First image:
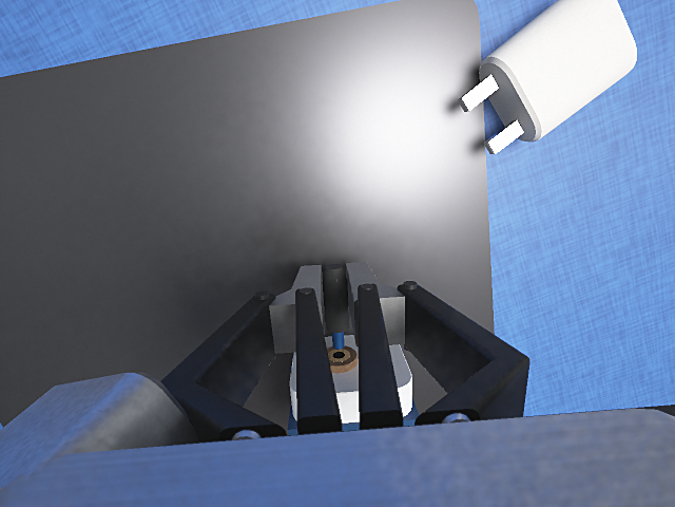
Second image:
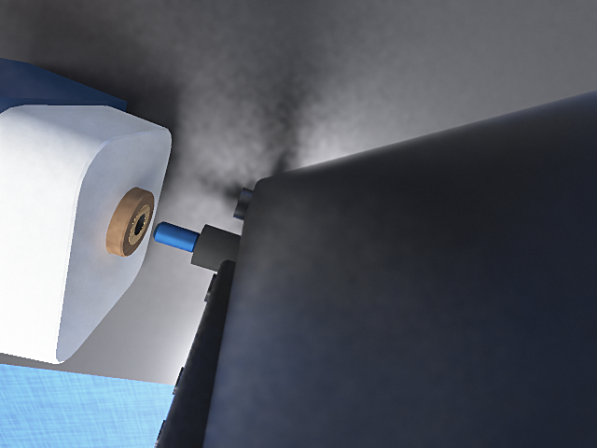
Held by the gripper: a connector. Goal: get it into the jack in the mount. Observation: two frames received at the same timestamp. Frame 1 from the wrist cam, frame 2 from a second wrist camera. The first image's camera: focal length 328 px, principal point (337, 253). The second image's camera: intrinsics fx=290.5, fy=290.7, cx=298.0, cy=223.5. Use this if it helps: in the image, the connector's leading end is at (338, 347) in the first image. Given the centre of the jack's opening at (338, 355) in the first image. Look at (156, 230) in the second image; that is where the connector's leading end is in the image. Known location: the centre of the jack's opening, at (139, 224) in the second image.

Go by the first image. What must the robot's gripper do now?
It's lined up and straight, so guide it straight in.
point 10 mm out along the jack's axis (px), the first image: (337, 336)
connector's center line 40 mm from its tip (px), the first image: (333, 267)
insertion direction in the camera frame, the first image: [0.05, 0.96, 0.28]
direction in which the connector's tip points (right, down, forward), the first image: [0.05, 0.96, 0.29]
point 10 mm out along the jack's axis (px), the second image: (179, 237)
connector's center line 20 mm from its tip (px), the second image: (231, 254)
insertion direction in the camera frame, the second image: [-0.92, -0.32, -0.20]
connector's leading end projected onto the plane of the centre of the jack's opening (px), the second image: (139, 225)
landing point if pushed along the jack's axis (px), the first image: (339, 355)
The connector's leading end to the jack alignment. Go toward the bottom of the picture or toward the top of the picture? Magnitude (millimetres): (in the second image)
up, 0.1 mm
